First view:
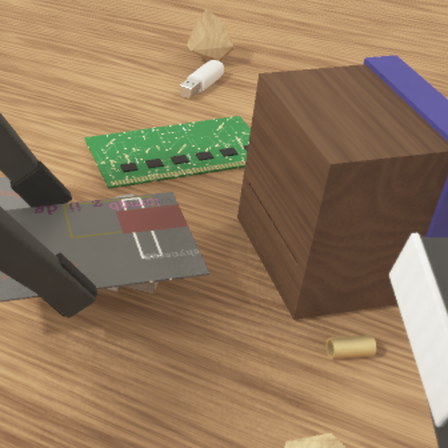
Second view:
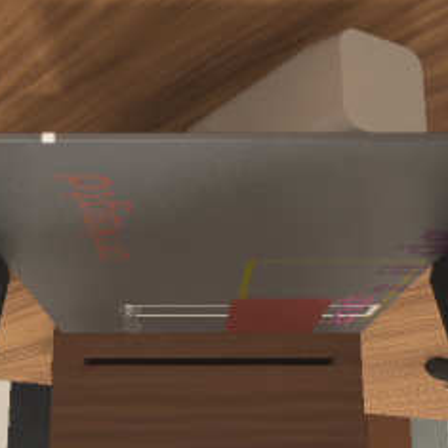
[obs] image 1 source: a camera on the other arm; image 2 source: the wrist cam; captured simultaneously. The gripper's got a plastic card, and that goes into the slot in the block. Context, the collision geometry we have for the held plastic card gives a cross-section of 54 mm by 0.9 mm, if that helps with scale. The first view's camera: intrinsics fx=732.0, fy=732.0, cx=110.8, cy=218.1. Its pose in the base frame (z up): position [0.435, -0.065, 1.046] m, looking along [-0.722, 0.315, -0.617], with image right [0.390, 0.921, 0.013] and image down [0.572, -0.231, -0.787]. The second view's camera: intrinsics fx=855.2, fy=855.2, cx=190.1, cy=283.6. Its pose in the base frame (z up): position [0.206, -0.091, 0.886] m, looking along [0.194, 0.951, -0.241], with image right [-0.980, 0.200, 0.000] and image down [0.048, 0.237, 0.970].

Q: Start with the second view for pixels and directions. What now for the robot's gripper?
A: It's lined up and straight, so slide it straight in.
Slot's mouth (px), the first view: (270, 220)
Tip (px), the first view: (190, 230)
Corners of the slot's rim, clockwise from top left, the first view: (249, 183), (296, 260), (295, 263), (248, 186)
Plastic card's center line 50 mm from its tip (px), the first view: (69, 244)
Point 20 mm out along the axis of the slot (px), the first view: (225, 226)
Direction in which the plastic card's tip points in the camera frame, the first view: [0.98, -0.11, 0.16]
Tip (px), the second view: (211, 330)
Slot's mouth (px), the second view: (208, 360)
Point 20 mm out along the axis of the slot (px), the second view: (210, 344)
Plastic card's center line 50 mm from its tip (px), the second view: (220, 254)
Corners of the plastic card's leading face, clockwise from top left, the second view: (69, 328), (352, 328), (353, 333), (69, 333)
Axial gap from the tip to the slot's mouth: 35.4 mm
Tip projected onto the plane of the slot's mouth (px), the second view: (208, 360)
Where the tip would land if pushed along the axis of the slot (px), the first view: (271, 220)
